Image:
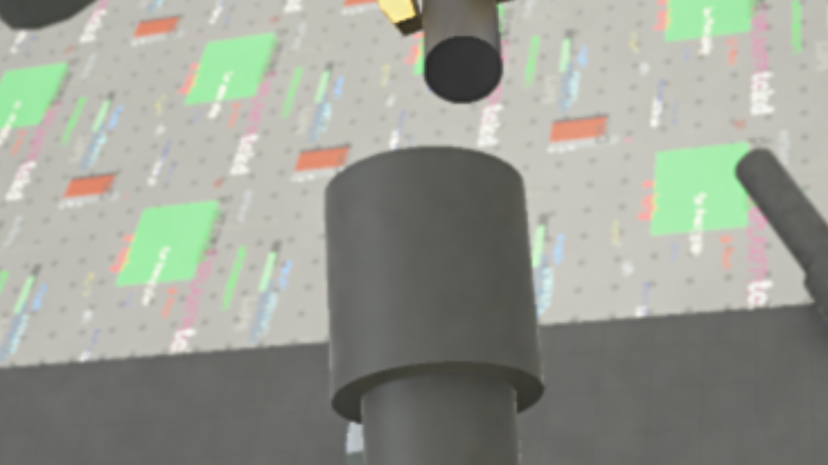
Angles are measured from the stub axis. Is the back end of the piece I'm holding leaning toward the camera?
No.

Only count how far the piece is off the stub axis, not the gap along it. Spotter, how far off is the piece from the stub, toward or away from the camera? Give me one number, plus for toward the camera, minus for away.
-4 mm

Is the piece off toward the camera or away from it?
away

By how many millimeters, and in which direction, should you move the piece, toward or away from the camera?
4 mm toward the camera

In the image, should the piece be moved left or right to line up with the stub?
Right

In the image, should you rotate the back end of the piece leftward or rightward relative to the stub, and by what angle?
Leftward, 2°

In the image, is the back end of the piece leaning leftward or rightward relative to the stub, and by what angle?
Rightward, 2°
